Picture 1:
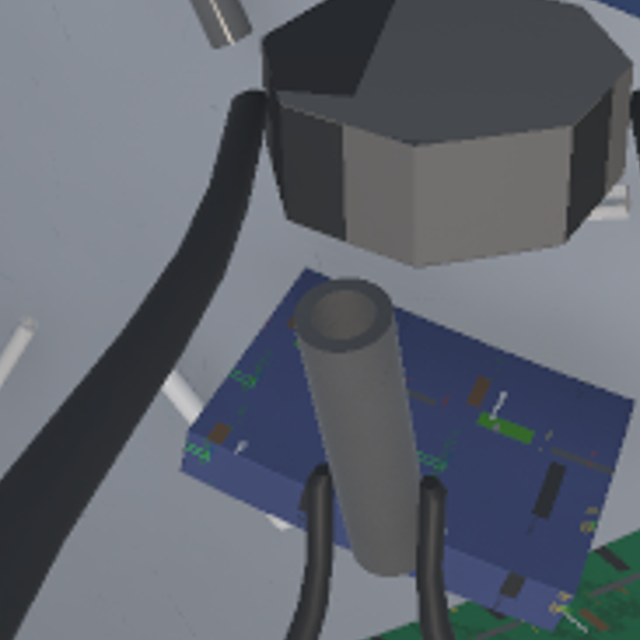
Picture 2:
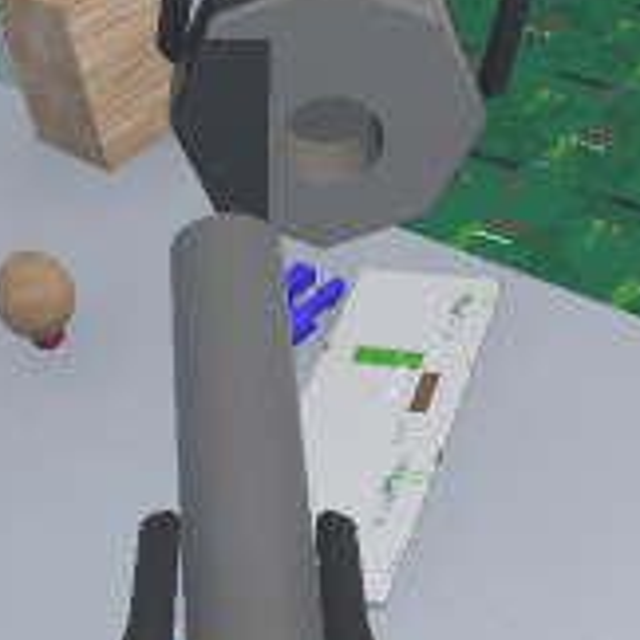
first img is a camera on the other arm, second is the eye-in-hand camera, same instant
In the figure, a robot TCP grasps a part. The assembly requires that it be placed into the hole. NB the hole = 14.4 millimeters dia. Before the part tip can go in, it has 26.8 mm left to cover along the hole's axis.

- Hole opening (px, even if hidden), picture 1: [449, 156]
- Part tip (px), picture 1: [343, 314]
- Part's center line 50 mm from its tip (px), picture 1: [383, 506]
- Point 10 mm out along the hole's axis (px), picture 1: [448, 222]
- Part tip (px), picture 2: [226, 252]
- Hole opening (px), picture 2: [331, 141]
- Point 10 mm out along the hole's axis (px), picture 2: [335, 179]
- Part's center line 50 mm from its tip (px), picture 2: [253, 616]
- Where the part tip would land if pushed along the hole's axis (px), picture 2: [228, 140]
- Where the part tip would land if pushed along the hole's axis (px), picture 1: [337, 147]
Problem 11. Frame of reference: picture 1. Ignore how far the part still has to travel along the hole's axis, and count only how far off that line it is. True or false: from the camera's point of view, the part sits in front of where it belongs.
False
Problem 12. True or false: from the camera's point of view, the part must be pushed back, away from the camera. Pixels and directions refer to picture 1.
False
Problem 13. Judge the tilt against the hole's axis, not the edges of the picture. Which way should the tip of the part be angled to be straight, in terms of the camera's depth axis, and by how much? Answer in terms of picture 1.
Away from the camera, 11°
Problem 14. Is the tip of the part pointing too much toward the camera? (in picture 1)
Yes
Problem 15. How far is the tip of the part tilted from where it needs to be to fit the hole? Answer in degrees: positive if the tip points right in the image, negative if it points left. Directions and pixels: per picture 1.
-5°
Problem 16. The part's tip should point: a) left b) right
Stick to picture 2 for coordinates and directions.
b
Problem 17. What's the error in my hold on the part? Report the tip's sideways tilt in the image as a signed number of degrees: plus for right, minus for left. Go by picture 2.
-3°
